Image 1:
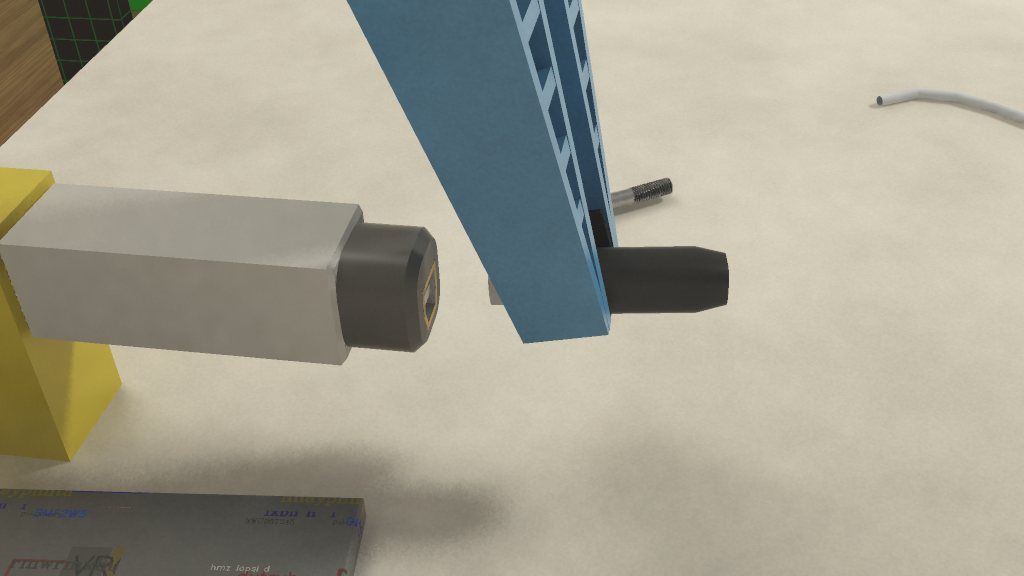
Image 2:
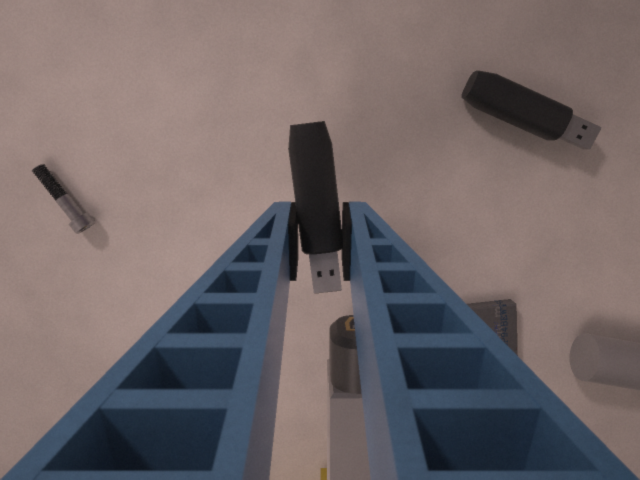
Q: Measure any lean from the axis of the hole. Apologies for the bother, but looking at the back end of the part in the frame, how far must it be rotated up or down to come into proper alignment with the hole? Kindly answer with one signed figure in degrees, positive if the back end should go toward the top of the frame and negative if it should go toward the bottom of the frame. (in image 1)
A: -5.3°
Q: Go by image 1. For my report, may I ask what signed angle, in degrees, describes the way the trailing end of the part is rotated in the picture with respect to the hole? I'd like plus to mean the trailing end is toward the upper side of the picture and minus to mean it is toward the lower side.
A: +5.3°
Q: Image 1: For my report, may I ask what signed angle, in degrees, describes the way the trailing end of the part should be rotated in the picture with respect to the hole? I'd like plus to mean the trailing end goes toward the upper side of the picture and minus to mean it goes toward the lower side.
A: -5.3°
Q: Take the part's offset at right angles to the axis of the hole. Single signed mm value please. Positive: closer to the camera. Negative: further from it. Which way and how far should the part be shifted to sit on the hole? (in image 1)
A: 10.2
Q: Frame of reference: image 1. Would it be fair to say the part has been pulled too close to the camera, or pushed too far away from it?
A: pushed
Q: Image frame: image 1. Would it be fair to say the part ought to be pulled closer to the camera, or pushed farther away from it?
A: pulled
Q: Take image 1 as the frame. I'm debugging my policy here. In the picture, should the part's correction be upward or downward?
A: Downward
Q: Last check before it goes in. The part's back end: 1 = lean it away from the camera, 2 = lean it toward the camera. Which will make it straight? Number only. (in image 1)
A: 2
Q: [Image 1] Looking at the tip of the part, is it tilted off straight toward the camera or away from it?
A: Toward
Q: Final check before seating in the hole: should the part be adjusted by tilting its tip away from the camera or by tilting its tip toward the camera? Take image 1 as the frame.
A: It should be adjusted by tilting its tip 4.2° away from the camera.
